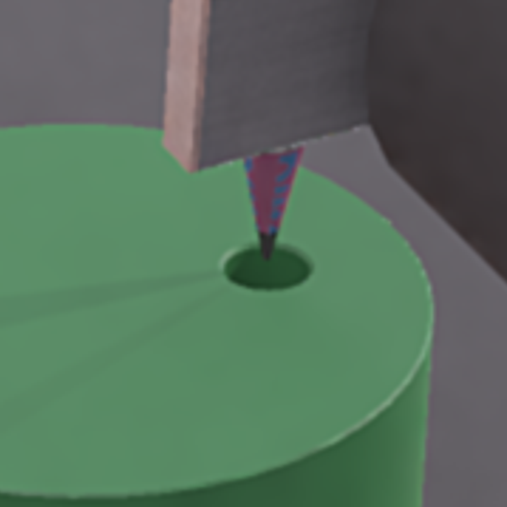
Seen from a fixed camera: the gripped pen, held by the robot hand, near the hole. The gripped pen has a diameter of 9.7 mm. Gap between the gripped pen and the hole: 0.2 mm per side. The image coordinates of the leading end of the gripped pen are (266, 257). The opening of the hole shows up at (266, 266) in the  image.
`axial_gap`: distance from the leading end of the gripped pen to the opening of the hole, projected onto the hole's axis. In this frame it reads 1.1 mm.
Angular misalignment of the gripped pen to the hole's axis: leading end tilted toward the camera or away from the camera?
away

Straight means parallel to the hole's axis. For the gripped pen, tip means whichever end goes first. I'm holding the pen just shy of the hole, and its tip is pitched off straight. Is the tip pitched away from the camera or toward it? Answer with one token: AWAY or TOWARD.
AWAY
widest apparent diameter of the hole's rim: 87 px
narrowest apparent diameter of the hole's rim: 45 px
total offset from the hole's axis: 0 mm
